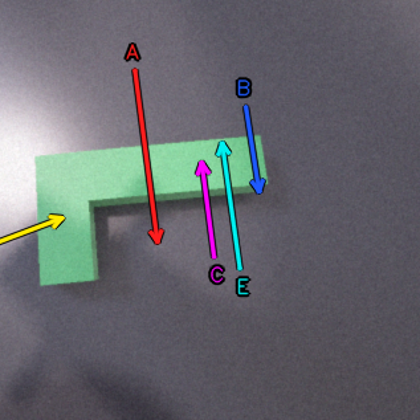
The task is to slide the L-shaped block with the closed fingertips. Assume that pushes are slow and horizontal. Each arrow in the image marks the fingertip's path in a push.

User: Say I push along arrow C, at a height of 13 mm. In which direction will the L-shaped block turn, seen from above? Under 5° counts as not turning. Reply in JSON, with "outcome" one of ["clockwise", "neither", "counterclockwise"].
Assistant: {"outcome": "counterclockwise"}
